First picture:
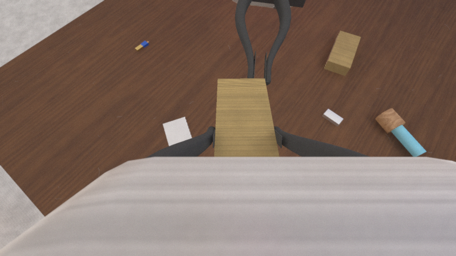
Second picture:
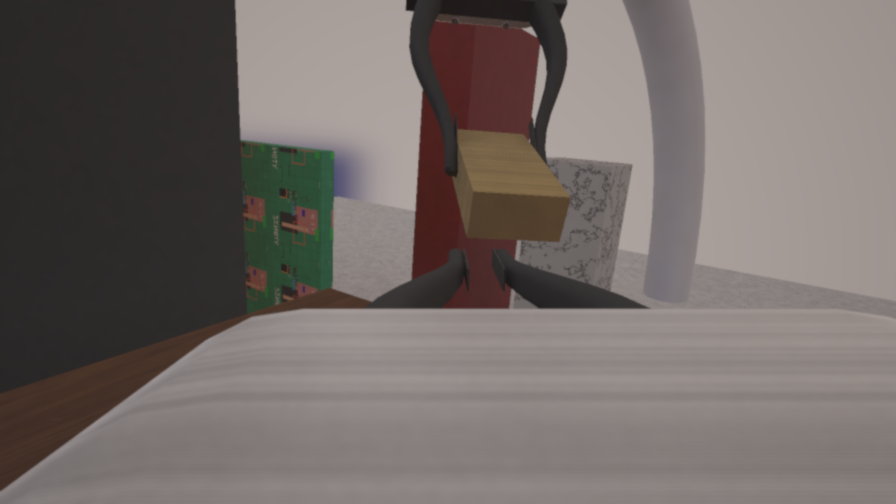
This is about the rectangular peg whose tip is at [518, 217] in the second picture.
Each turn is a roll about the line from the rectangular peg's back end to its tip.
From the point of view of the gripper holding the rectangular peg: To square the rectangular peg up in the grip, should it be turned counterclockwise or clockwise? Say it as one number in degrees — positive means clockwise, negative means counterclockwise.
1
